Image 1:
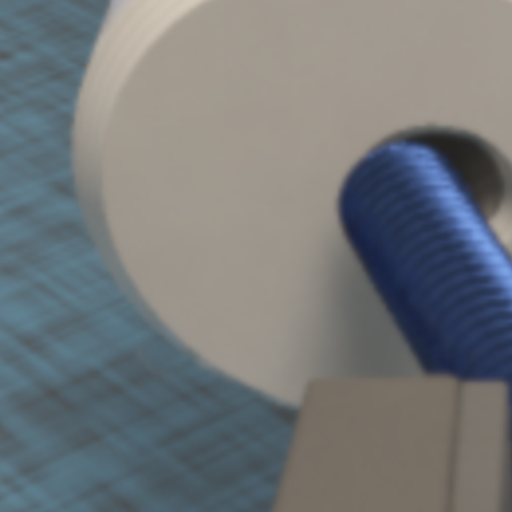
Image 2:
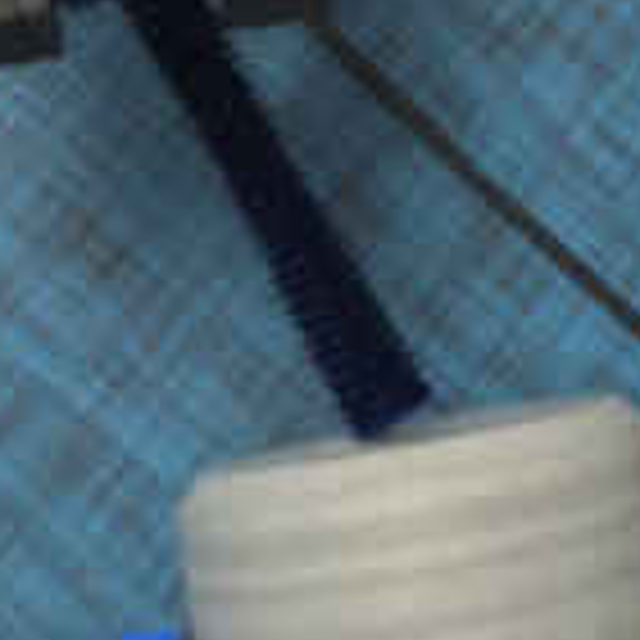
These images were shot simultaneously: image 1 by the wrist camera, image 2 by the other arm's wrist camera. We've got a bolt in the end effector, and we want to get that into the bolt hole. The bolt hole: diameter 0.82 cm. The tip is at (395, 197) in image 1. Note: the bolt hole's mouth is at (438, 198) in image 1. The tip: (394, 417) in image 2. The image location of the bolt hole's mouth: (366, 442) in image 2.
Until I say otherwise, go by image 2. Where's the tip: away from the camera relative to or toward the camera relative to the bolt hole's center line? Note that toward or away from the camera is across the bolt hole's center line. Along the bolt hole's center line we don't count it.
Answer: toward
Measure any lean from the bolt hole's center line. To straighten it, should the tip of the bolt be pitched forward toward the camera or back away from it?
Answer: The tip should be pitched forward toward the camera.
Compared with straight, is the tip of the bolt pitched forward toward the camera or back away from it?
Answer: The tip is pitched back away from the camera.
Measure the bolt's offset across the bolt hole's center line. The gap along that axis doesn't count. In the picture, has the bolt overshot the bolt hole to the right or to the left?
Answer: It has overshot to the right.
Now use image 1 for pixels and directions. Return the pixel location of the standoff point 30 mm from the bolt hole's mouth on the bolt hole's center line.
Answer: (396, 508)
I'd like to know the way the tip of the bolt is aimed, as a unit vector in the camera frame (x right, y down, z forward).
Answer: [-0.35, -0.50, 0.79]
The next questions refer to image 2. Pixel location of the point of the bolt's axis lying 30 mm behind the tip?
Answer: (218, 98)
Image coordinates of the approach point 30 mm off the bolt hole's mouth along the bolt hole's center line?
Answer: (312, 83)
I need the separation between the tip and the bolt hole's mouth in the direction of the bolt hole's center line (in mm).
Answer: 1.5 mm
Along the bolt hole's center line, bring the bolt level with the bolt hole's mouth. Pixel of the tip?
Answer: (397, 436)
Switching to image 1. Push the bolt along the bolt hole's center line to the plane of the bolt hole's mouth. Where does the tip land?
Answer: (397, 184)
